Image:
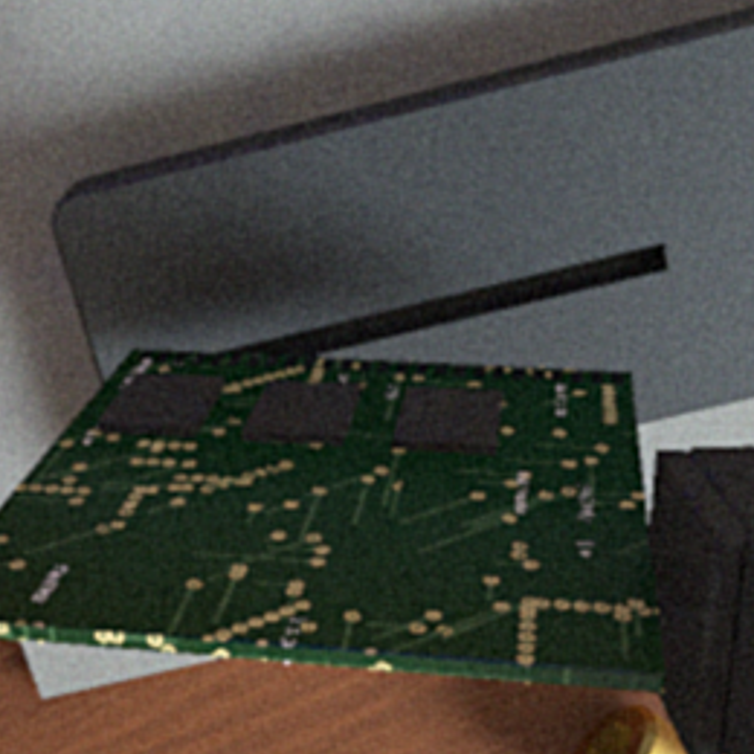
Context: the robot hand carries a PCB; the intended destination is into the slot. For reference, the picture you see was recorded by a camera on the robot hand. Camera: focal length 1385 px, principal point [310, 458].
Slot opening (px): [421, 316]
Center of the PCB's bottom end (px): [375, 366]
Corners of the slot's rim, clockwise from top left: [178, 361], [664, 242], [668, 270], [186, 387]
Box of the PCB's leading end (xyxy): [139, 348, 625, 385]
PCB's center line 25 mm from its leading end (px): [340, 462]
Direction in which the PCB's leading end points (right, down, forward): [0.17, -0.41, 0.90]
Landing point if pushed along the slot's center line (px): [371, 345]
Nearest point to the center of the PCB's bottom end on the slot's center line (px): [427, 335]
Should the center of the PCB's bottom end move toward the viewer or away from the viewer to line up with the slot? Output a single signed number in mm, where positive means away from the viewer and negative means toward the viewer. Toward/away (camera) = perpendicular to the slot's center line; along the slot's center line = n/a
-2
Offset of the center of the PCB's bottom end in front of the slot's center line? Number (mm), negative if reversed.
-2
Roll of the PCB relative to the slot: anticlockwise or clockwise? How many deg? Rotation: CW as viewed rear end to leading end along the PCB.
13° clockwise
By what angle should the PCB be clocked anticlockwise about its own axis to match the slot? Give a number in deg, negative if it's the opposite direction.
+13
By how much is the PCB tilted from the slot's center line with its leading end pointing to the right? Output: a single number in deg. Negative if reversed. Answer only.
+11
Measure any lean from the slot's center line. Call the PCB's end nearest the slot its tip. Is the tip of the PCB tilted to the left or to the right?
The tip is tilted to the right.
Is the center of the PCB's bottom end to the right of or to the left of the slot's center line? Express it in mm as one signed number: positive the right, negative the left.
-6
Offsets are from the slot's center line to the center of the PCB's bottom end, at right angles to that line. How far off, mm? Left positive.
6 mm
